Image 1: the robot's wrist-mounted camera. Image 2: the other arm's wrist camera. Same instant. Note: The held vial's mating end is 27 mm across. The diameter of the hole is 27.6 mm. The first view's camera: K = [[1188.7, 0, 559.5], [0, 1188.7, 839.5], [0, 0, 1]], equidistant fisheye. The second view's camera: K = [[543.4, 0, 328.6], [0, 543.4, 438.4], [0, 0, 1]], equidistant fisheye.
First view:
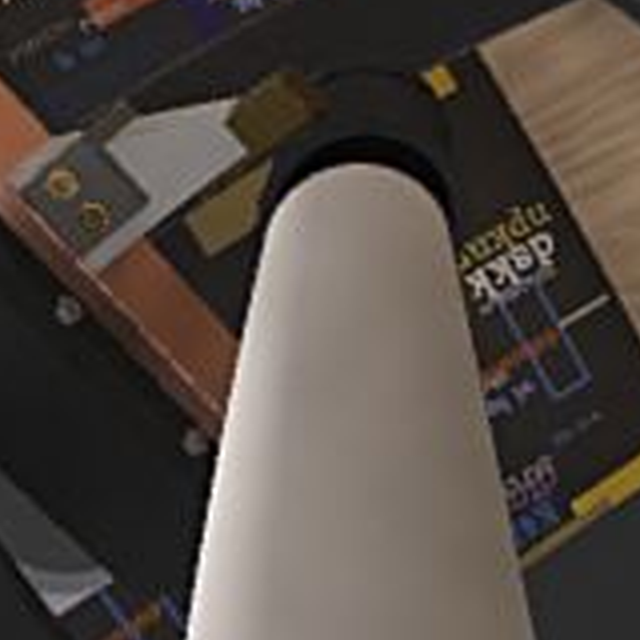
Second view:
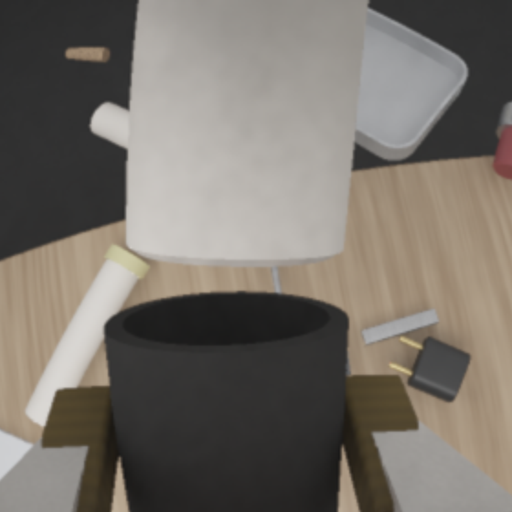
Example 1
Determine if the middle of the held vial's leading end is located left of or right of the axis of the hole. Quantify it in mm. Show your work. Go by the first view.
Tip at [357, 248], hole at [363, 220]
Gap along the axis ≈ 9.1 mm
Pushed straight in, it lands at [357, 233]
Its miss has a component of 7.0 px left
Scale that way ≈ 6.55 px/mm
Offset = 7.0 / 6.55 = 1.1 mm
Final answer: Left, 1.1 mm
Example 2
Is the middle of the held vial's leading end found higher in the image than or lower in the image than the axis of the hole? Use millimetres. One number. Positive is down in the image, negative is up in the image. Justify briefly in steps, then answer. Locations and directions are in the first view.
Tip at [357, 248], hole at [363, 220]
Gap along the axis ≈ 9.1 mm
Pushed straight in, it lands at [357, 233]
Its miss has a component of 12.9 px down in the image
Scale that way ≈ 6.08 px/mm
Offset = 12.9 / 6.08 = 2.1 mm
Final answer: 2.1
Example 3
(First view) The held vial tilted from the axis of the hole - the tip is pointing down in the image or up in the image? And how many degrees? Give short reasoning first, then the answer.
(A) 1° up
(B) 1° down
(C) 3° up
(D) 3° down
Tip at [357, 248]
50 mm back along its center line: [356, 387]
If it were straight, that would be at [357, 365]
The difference has a component of 22.5 px down in the image
At about 8.27 px/mm, that's 22.5 / 8.27 = 2.7 mm
Its tail end leans asin(2.7 / 50) = 3° that way, so its tip points up in the image
Final answer: C
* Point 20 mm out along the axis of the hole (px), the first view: [364, 253]
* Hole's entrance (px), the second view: [226, 315]
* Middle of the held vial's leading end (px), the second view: [235, 249]
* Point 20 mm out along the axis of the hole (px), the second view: [225, 163]
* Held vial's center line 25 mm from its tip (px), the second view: [248, 52]
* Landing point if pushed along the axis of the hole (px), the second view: [235, 318]
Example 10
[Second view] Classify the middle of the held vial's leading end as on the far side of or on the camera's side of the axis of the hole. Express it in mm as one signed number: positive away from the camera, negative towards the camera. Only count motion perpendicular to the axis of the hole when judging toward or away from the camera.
-2.0
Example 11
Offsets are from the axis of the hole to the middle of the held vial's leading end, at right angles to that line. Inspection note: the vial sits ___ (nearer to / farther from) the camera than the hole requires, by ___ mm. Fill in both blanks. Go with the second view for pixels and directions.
Nearer to, 2.0 mm
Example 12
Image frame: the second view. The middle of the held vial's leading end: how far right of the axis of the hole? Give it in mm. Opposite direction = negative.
1.2
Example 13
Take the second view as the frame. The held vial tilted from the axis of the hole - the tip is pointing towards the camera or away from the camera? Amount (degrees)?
Away, 2°
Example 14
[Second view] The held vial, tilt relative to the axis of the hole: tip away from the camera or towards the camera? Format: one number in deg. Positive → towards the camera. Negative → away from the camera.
-2
